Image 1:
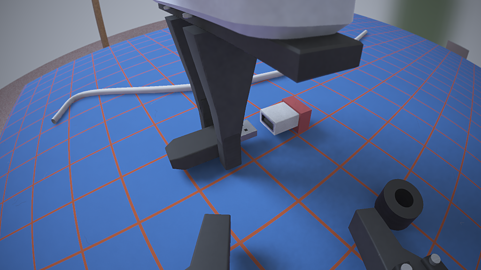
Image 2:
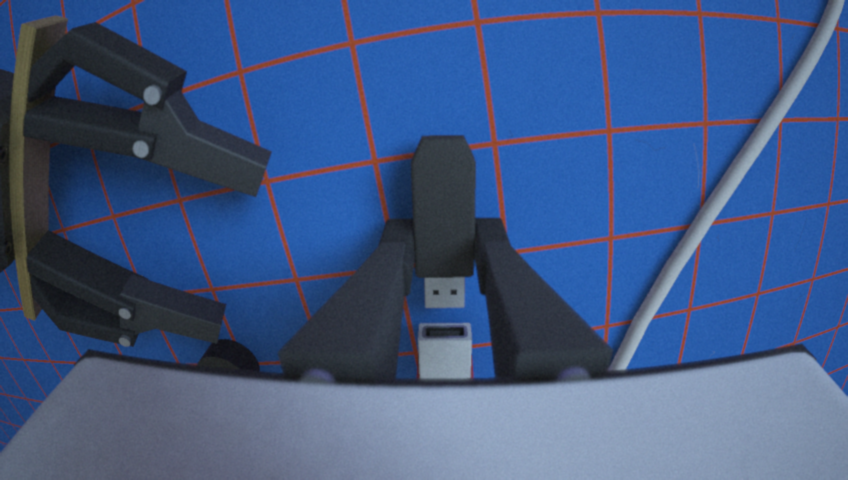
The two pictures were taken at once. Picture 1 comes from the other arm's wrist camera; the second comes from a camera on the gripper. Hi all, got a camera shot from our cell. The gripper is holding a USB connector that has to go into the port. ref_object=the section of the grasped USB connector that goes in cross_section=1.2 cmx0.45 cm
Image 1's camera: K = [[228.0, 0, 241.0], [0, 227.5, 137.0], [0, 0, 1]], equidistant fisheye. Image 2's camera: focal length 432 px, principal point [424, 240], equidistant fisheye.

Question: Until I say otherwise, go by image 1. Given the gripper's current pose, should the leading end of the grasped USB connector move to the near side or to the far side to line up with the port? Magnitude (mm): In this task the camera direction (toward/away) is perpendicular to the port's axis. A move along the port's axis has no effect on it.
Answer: 0 mm
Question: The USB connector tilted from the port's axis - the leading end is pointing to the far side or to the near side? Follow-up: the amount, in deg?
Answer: 0°
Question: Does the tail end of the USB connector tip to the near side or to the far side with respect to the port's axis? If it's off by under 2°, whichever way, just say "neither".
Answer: neither
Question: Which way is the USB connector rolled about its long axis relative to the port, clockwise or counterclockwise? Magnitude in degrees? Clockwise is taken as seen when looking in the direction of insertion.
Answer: 0°
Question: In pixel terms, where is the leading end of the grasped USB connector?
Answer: [252, 127]
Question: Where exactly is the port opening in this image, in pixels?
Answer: [267, 122]
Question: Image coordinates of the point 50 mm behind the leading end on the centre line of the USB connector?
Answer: [171, 157]
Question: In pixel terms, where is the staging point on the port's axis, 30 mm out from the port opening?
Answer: [222, 138]
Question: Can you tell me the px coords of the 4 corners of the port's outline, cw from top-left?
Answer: [261, 113], [273, 124], [272, 130], [261, 120]
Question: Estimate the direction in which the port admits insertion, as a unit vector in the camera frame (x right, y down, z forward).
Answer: [0.88, -0.34, 0.34]
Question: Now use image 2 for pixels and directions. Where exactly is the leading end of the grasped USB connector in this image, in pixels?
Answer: [444, 304]
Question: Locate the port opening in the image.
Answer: [444, 331]
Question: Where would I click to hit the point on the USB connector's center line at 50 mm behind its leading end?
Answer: [442, 143]
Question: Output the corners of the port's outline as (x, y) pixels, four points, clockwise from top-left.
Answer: [425, 327], [463, 327], [464, 336], [425, 336]
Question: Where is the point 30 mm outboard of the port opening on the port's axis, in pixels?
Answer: [444, 247]
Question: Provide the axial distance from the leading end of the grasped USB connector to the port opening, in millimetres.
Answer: 11 mm
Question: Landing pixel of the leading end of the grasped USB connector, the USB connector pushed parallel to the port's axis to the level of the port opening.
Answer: [445, 332]
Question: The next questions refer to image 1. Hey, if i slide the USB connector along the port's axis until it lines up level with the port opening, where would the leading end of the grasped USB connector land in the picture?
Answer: [267, 121]
